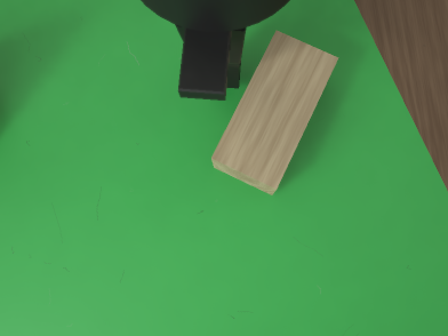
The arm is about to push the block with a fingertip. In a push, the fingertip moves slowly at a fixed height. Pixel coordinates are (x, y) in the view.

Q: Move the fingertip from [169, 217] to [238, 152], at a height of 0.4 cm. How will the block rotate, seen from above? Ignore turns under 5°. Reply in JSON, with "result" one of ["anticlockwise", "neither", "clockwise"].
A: {"result": "neither"}
